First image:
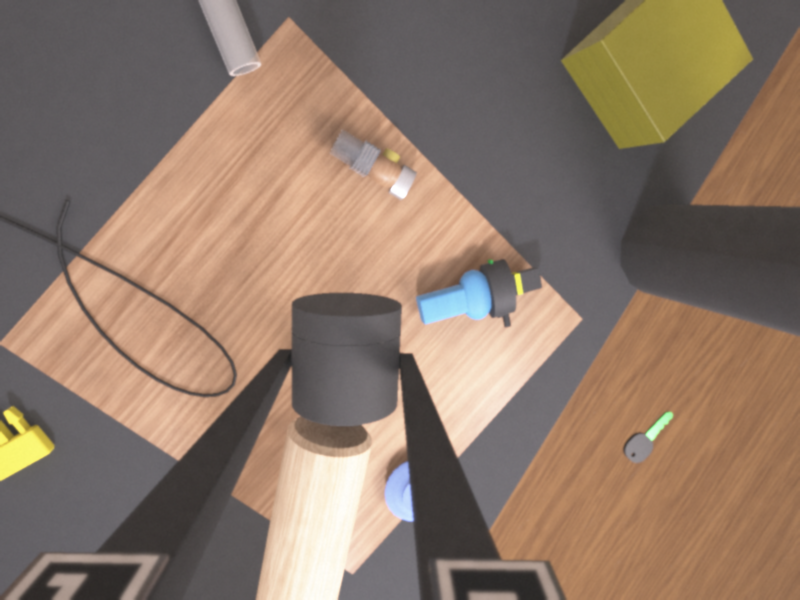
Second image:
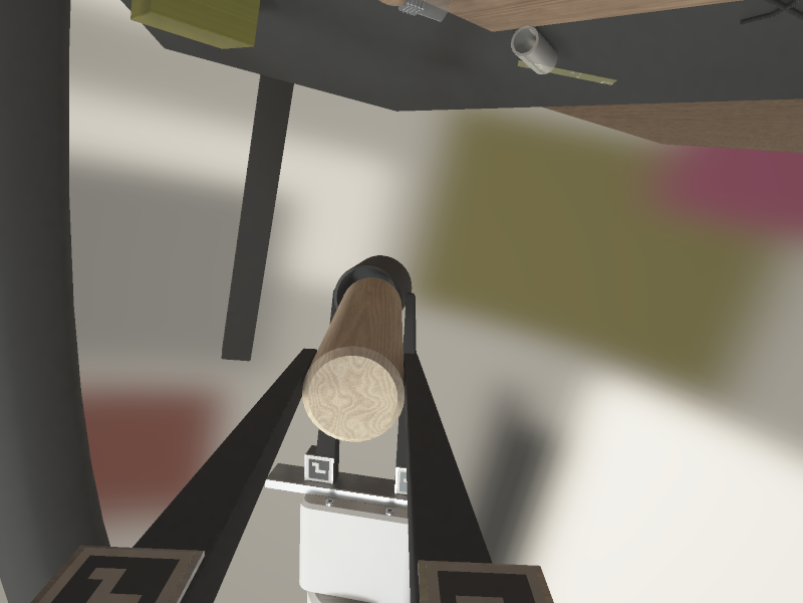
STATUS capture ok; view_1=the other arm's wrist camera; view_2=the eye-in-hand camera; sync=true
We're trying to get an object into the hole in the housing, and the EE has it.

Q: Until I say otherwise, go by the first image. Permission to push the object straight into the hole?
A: No. Swing the object's back end 10 deg right, pivoting on its leading end. Shift the object 4.4 mm right. Then guide it straight in.
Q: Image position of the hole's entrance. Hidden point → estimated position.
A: (345,402)
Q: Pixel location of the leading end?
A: (331,428)
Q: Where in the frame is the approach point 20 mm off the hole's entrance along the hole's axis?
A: (343,457)
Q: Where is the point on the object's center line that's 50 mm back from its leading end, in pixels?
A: (305,556)
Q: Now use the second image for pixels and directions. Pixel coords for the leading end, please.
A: (371,306)
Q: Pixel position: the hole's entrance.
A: (367,299)
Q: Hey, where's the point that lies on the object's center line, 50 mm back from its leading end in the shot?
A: (365,337)
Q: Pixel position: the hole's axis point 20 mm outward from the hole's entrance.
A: (357,308)
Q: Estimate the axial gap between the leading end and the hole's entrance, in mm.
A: 9.1 mm
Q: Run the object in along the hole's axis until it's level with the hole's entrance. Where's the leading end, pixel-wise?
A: (375,301)
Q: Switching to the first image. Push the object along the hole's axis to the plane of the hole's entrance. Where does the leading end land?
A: (331,403)
